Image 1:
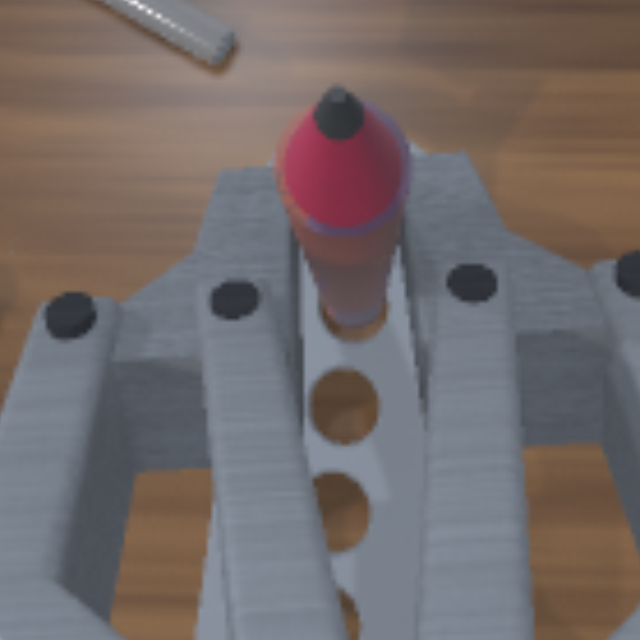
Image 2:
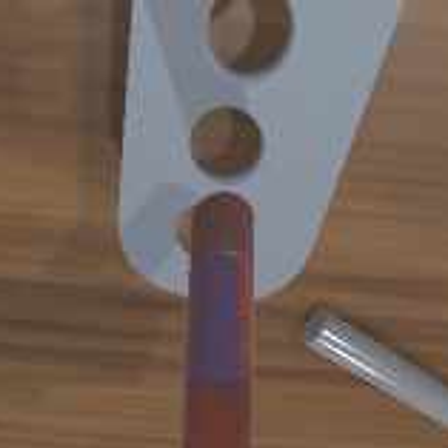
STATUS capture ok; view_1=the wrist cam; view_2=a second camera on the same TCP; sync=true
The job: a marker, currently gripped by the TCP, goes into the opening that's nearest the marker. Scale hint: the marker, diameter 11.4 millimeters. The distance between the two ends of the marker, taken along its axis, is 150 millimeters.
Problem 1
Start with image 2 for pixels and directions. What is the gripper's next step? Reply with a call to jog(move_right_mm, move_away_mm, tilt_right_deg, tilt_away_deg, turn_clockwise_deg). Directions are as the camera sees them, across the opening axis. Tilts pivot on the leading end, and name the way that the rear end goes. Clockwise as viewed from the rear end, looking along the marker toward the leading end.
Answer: jog(0.0, -0.2, 0, 0, 0)
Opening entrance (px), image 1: (354, 305)
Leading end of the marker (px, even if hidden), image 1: (353, 297)
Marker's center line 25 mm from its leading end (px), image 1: (352, 284)
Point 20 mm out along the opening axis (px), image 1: (353, 296)
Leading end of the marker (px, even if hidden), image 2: (223, 217)
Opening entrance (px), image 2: (224, 148)
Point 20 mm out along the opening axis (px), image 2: (222, 229)
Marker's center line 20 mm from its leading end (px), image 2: (220, 305)
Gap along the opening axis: 0.017 m
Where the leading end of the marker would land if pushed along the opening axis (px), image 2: (225, 149)
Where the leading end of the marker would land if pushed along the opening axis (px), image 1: (354, 304)
